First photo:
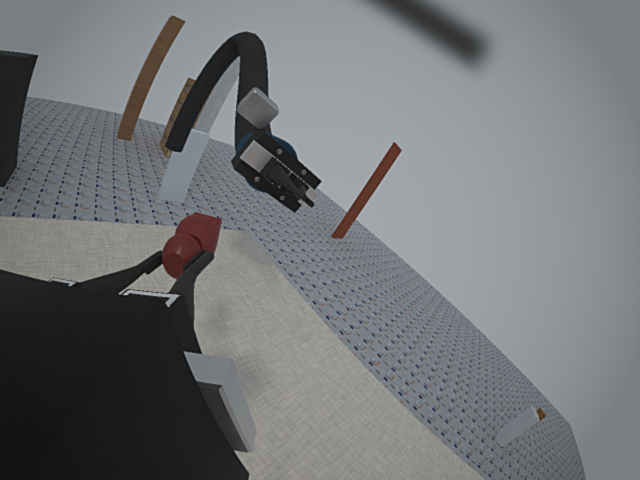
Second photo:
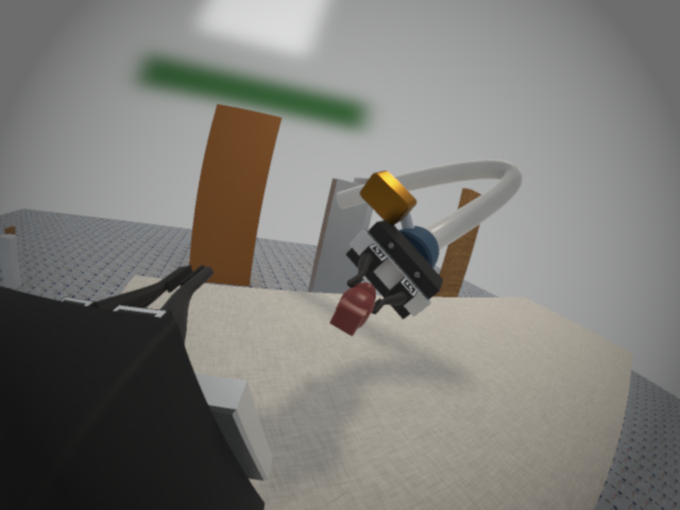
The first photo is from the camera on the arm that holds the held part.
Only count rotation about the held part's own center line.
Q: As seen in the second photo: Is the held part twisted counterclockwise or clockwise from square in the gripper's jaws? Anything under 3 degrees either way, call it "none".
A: counterclockwise
